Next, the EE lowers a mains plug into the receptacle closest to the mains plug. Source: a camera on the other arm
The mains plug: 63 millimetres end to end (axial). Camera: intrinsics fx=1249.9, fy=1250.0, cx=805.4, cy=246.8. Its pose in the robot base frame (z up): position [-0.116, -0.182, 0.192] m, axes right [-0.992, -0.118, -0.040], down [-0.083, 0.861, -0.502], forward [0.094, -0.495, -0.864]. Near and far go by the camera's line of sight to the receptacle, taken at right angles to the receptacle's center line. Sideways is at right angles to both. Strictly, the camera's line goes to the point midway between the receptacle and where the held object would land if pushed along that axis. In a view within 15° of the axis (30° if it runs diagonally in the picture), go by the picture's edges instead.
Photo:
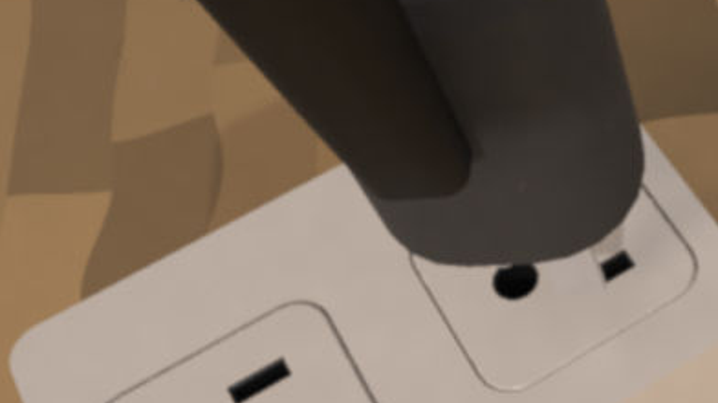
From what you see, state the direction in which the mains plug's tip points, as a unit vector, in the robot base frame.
[0.00, 0.00, -1.00]

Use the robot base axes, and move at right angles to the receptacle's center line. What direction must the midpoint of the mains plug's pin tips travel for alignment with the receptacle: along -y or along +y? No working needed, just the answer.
-y

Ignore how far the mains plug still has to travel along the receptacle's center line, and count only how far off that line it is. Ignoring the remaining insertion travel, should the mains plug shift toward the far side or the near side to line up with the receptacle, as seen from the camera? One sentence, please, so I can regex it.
It should shift toward the far side.

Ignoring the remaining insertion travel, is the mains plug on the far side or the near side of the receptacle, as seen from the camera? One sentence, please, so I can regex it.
It is on the near side.

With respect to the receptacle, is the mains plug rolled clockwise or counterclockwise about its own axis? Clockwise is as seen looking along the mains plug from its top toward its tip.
clockwise

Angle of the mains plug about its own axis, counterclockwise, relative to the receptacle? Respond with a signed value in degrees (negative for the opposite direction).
-32

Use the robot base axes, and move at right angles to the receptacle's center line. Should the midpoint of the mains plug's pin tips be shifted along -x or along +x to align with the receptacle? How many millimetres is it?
+x, 2 mm

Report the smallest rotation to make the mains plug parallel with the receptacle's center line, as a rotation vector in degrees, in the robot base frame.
[0, 0, 0]
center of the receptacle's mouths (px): (552, 258)
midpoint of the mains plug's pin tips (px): (548, 252)
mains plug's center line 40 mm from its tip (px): (467, 67)
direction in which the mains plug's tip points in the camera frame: [0.04, 0.50, 0.86]
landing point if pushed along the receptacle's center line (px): (559, 277)
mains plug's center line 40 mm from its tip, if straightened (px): (467, 67)
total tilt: 0 degrees
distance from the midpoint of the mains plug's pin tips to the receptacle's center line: 3 mm
